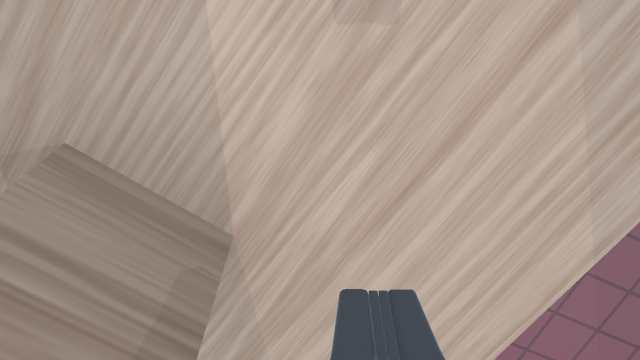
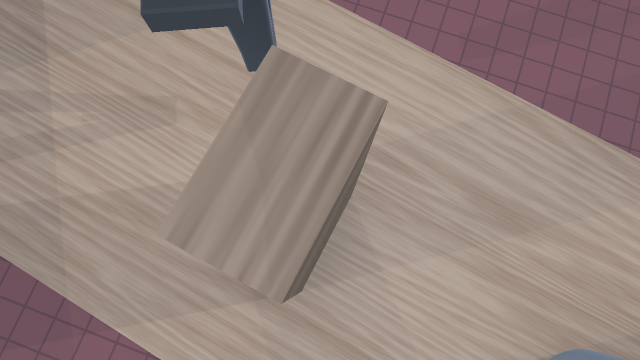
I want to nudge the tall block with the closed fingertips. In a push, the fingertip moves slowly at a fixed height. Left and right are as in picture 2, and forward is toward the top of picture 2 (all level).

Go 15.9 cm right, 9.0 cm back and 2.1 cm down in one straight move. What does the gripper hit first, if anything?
Nothing
